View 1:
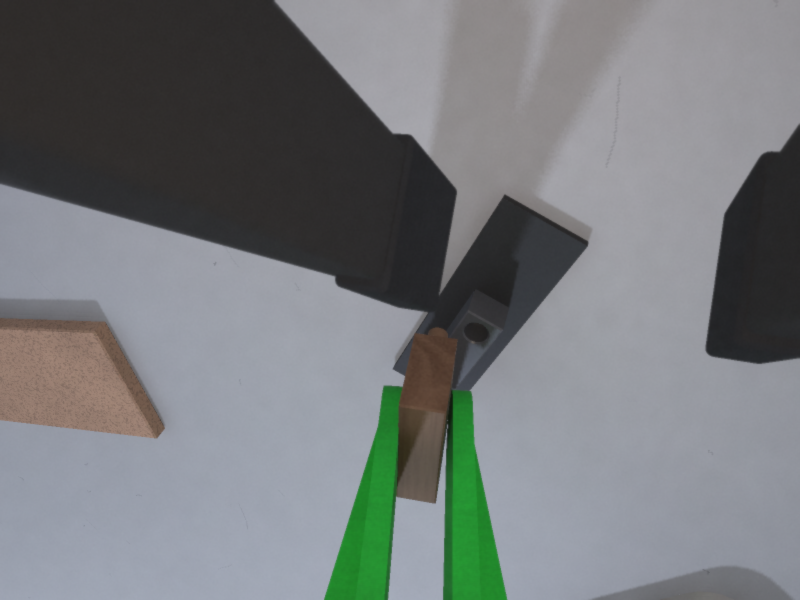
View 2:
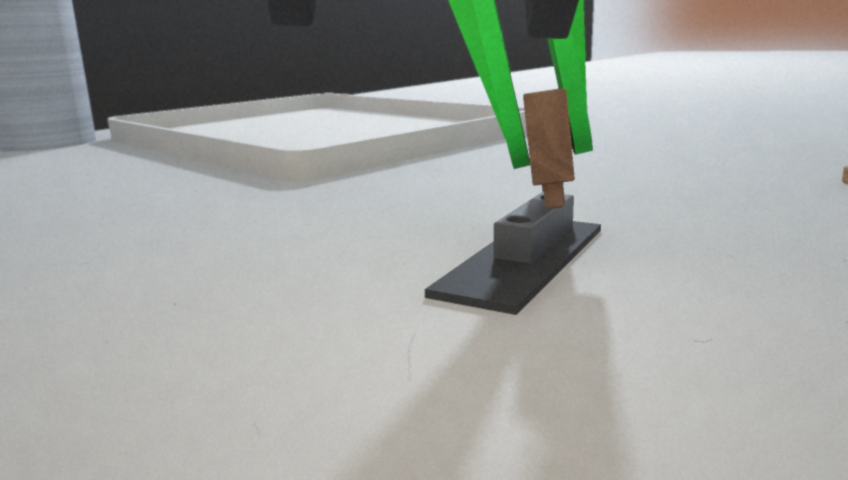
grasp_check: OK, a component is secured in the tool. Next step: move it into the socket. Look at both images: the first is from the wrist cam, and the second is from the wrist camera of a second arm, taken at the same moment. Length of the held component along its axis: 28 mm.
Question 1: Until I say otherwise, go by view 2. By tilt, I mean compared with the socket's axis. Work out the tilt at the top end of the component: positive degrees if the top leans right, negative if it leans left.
-7°
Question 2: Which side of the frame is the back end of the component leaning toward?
Left
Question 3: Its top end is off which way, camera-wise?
Away from the camera.
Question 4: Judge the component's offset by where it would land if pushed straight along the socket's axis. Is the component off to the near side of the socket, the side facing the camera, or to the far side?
far
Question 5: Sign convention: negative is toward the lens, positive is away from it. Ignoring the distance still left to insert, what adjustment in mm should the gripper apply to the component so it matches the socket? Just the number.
-0.8
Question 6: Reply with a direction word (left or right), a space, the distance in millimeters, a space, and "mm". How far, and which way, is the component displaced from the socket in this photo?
right 4.3 mm
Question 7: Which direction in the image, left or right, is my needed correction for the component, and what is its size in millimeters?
Left, 4.3 mm
